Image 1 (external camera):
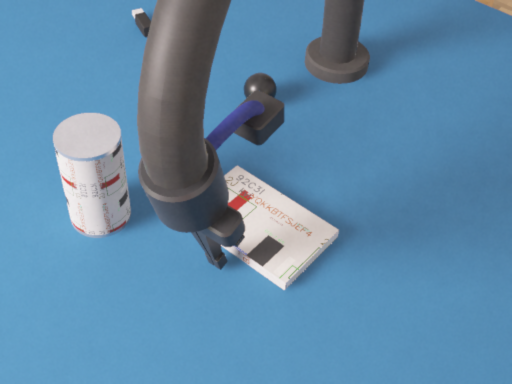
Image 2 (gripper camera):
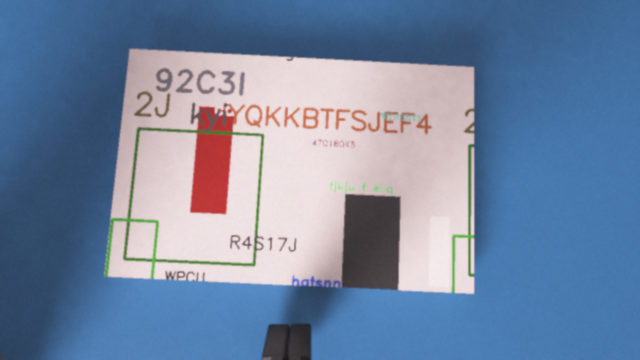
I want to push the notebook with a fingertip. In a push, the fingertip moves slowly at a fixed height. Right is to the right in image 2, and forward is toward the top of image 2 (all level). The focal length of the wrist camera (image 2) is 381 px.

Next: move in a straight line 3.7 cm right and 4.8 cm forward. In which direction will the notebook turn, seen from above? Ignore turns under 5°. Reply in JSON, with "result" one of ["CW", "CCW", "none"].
{"result": "CCW"}
